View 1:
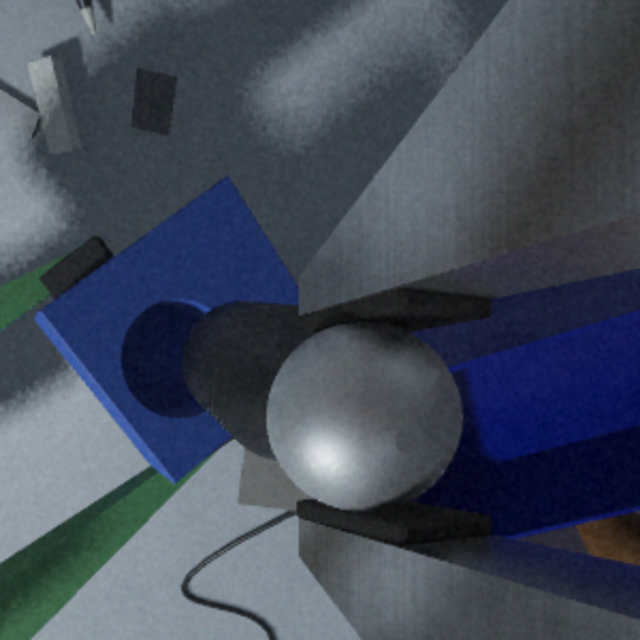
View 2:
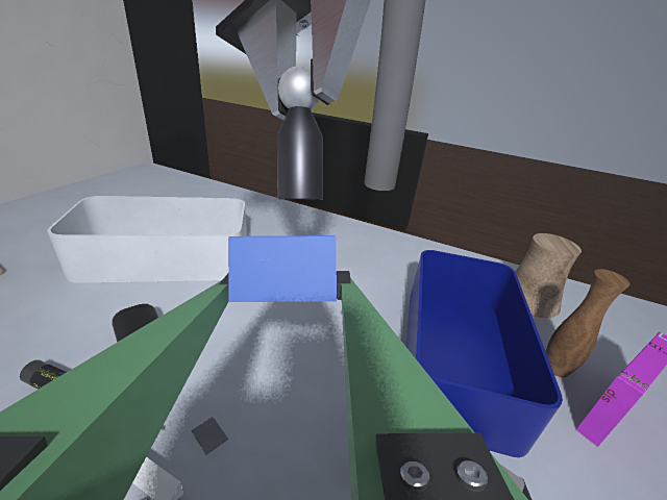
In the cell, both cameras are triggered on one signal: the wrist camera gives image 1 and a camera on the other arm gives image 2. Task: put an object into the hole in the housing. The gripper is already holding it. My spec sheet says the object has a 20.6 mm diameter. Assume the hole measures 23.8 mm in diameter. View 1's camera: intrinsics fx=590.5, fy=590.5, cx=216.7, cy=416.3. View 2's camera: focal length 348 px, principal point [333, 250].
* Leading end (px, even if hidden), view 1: [239, 360]
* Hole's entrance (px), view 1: [180, 359]
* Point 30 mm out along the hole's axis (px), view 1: [232, 361]
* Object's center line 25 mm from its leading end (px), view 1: [286, 382]
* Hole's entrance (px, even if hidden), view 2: [291, 237]
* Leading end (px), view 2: [300, 199]
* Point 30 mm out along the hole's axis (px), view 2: [291, 169]
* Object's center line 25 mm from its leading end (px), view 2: [300, 143]
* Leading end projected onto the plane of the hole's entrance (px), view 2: [300, 237]
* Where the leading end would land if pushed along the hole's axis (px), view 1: [208, 359]
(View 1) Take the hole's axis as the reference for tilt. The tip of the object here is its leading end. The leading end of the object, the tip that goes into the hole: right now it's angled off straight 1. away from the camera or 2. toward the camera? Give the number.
1
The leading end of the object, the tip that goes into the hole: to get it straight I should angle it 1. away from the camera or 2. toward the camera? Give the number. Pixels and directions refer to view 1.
2
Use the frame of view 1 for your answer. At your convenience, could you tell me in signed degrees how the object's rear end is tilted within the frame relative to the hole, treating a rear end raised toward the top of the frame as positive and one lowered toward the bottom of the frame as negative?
-6°
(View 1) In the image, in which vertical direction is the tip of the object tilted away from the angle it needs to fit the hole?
Up
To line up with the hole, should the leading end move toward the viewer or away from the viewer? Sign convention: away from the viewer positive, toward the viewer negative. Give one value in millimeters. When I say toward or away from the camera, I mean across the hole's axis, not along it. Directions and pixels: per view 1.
-5.9
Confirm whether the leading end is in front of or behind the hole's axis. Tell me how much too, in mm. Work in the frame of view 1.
Behind, 5.9 mm
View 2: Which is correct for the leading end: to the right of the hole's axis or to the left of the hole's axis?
Right
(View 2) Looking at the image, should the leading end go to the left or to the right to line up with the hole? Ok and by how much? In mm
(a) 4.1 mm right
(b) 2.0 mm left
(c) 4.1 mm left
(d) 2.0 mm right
c
